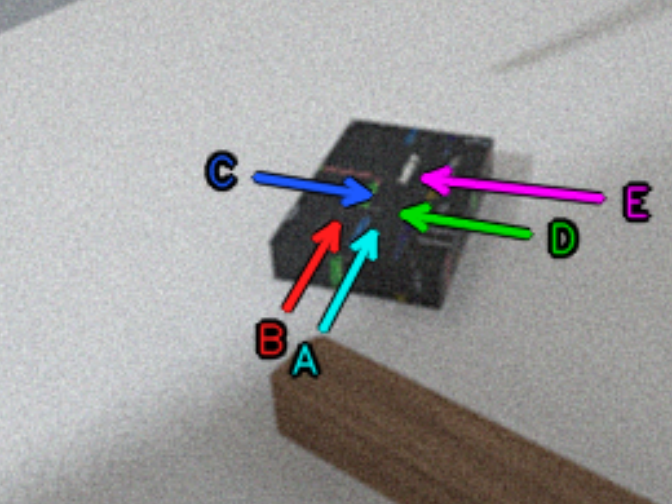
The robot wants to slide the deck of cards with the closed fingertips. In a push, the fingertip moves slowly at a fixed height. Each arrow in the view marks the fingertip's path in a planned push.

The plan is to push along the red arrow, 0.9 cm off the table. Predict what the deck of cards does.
It slides, and turns clockwise by about 10° (seen from above).
